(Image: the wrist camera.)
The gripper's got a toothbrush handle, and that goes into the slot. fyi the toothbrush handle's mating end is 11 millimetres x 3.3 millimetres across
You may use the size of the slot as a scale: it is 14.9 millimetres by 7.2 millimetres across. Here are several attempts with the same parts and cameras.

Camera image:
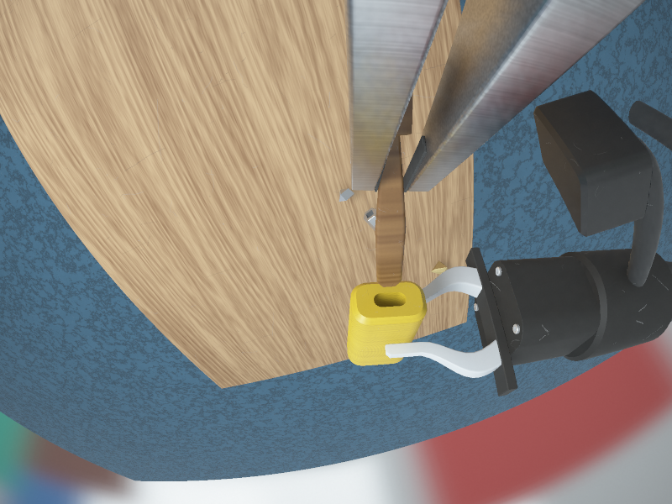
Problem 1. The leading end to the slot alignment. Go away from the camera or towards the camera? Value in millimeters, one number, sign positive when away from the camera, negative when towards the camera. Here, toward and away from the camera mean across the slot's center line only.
-4.4
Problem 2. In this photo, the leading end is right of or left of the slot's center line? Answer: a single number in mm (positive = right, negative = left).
-2.1

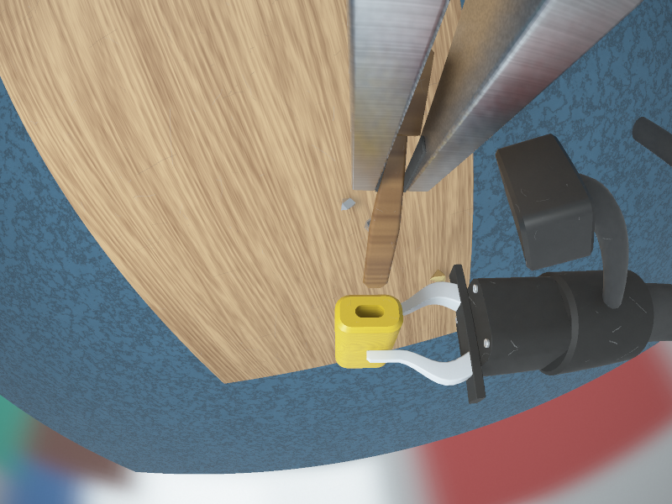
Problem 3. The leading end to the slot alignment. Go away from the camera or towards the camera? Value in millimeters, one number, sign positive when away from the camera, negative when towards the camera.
0.0
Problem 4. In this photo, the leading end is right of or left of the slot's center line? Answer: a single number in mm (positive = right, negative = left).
0.0

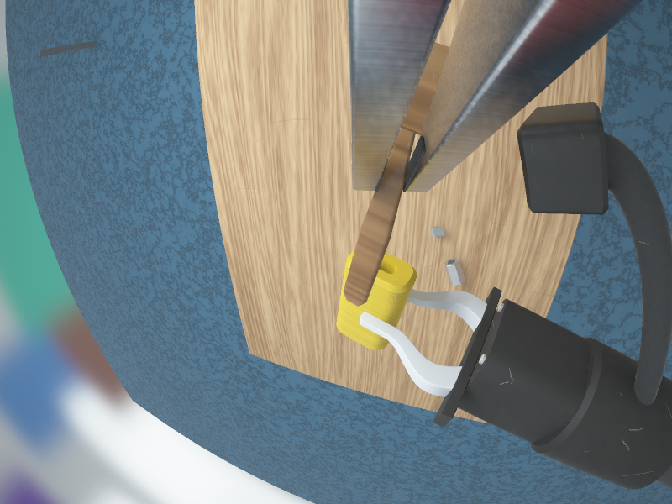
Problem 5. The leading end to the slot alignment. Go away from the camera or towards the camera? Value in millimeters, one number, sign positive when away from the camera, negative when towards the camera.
28.3
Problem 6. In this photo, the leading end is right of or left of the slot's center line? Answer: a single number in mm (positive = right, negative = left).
-9.2

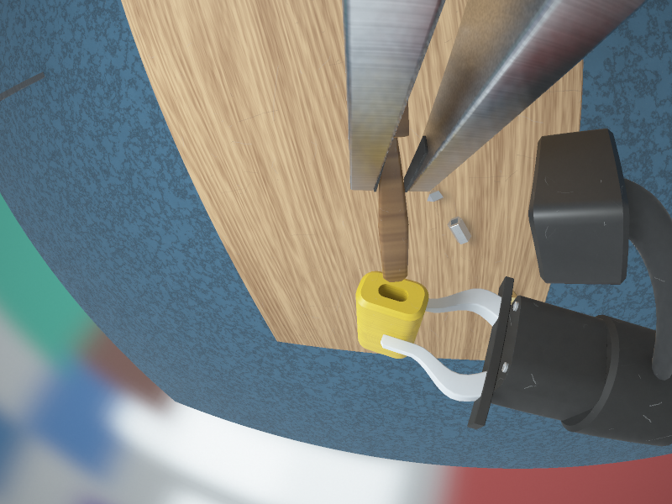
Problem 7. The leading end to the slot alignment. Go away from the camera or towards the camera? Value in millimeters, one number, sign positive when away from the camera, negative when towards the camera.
-0.1
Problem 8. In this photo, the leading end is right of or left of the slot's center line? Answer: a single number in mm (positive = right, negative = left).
0.2

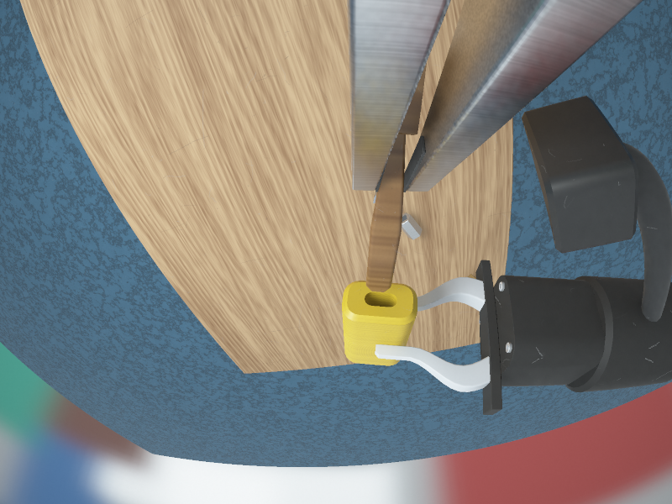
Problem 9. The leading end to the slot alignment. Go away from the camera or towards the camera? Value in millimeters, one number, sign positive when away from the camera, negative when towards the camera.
-0.9
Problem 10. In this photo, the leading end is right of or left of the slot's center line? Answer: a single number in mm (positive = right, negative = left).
-1.9

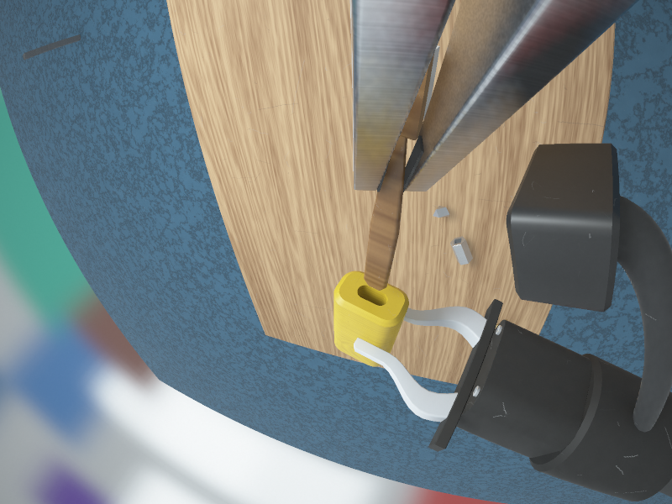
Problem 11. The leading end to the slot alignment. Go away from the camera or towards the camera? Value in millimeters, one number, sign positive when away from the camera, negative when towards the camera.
-0.4
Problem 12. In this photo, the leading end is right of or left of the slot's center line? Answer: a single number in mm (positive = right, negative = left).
0.2

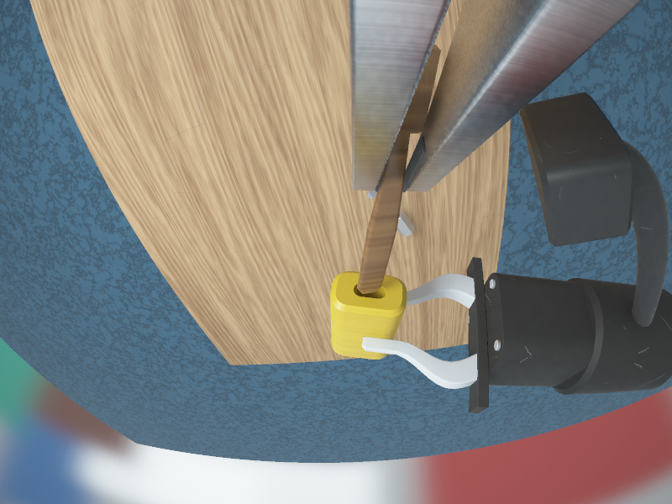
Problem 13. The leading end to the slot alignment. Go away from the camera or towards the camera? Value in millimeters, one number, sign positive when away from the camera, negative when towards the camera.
2.5
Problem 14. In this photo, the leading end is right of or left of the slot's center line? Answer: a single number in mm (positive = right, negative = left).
-0.7

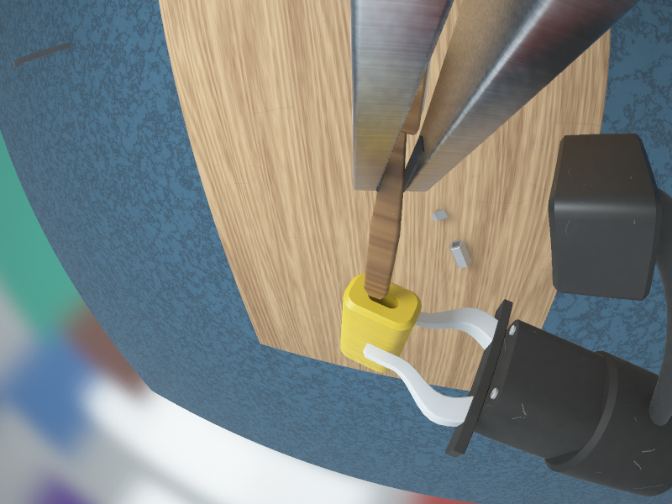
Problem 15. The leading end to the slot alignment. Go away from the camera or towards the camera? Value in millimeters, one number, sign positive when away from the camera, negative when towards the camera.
1.4
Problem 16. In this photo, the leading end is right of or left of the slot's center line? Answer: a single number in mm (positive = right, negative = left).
-4.0
